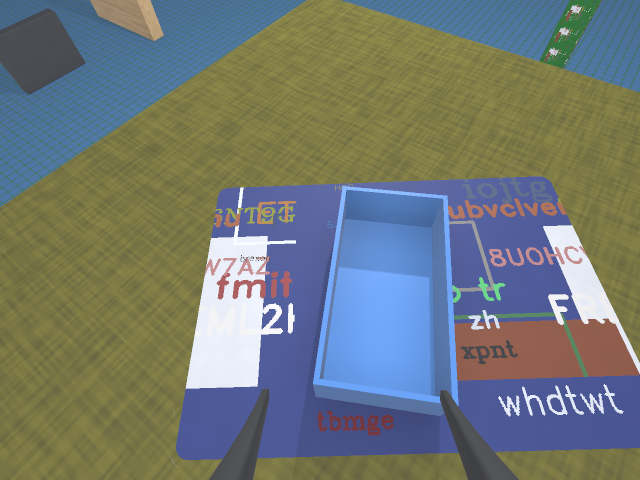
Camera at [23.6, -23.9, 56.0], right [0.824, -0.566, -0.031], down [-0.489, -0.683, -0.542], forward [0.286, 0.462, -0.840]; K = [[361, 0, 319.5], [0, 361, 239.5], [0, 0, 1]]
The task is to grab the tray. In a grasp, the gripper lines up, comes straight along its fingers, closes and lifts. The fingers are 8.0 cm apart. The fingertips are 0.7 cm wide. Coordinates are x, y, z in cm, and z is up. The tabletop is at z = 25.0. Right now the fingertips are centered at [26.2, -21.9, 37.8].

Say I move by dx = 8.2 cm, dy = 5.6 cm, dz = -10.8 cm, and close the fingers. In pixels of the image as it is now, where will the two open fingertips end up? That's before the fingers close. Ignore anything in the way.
[337, 301] and [430, 301]

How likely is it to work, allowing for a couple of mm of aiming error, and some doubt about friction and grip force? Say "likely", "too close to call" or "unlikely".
unlikely
